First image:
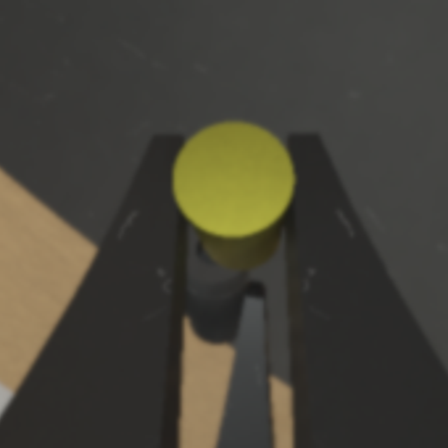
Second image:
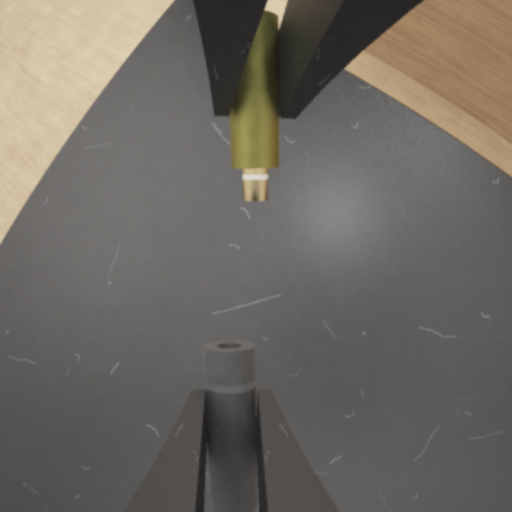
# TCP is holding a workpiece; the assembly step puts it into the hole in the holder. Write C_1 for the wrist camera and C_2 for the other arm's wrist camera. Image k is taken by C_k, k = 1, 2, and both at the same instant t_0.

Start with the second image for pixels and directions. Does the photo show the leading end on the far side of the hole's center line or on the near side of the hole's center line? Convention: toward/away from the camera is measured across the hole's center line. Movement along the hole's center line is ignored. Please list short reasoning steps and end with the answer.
The second image: leading end at [255, 200], hole at [229, 345]
The first image: leading end at [242, 240], hole at [213, 249]
Let g be the gap along the axis, d the offset away from the second image's camera, and s the offset to the right in the second image
s ≈ 5.4 mm
In the second image it looks 24.2 mm out along the axis: 0.97 g + 0.23 d - 0.01 s = 24.2
In the first image it looks 0.8 mm out along the axis: 0.33 g + 0.91 d - 0.26 s = 0.8
Solving: g = 26.7 mm, d = -7.3 mm
Answer: Near side

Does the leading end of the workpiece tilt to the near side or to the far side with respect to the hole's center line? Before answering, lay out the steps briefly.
If it were straight, the workpiece would be seen about 95° from end-on
It's seen about 84° from end-on
Its back end leans 95 - 84 = 11° to the near side, so its leading end points to the far side
Answer: Far side

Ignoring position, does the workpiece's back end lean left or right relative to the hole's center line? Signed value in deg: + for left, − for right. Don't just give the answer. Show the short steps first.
Leading end at [255, 200]
20 mm back along its center line: [253, 82]
If it were straight, that would be at [251, 88]
The difference has a component of 1.3 px right
At about 5.77 px/mm, that's 1.3 / 5.77 = 0.2 mm
Its back end leans asin(0.2 / 20) = 1° that way, so its leading end points left
Answer: -1
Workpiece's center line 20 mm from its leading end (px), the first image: [237, 206]
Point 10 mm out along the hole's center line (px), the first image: [211, 223]
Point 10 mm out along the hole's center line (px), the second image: [227, 293]
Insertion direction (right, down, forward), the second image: [0.03, 1.00, -0.07]
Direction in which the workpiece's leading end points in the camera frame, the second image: [0.02, 0.99, 0.12]
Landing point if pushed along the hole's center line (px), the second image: [259, 354]
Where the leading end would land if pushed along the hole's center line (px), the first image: [241, 307]
